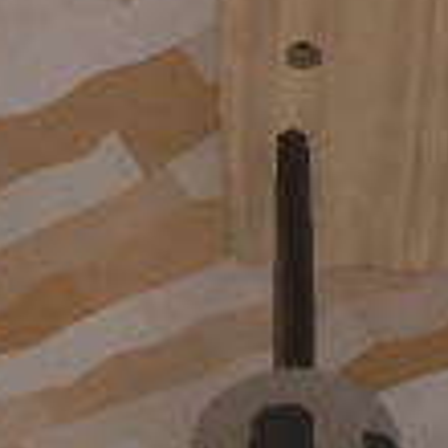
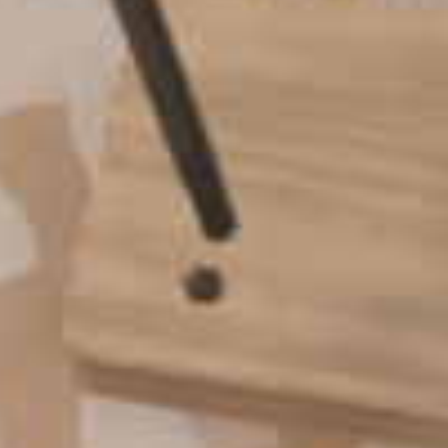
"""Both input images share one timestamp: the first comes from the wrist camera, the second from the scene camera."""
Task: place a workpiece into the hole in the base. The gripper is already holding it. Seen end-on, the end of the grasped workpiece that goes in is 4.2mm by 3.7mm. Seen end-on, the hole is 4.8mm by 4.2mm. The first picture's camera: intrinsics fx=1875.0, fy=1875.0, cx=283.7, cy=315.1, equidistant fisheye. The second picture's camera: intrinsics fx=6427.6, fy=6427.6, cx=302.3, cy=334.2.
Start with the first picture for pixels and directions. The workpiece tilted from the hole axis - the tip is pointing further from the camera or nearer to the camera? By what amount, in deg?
11.6° further
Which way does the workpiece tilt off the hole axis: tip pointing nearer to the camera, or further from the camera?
Further
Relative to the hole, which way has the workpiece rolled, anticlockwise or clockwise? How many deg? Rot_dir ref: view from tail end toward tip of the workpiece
Can't tell exactly from this view: somewhere between 12.0° clockwise and 17.0° anticlockwise. A closer look or another angle would help.
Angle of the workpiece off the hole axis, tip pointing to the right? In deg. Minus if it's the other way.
-0.5
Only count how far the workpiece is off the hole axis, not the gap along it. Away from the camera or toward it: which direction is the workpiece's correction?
Toward the camera.
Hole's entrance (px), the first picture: [302, 57]
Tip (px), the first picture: [292, 142]
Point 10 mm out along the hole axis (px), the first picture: [302, 104]
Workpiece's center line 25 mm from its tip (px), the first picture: [293, 245]
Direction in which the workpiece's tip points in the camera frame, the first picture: [0.00, -0.53, 0.85]
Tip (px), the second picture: [220, 227]
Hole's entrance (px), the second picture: [205, 285]
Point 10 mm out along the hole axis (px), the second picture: [204, 238]
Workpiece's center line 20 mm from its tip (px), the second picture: [180, 121]
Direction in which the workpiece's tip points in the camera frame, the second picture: [0.18, 0.50, 0.85]
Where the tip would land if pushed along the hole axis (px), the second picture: [220, 298]
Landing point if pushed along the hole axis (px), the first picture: [293, 69]
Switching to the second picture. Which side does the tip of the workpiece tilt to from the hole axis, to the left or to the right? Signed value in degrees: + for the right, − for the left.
11.3
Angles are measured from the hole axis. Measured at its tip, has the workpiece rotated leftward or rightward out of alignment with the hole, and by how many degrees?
Rightward, 11.3°
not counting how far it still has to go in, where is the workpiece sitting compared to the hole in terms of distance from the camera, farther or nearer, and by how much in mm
nearer, 1.5 mm
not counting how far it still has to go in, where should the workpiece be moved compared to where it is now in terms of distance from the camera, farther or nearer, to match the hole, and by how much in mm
farther, 1.5 mm
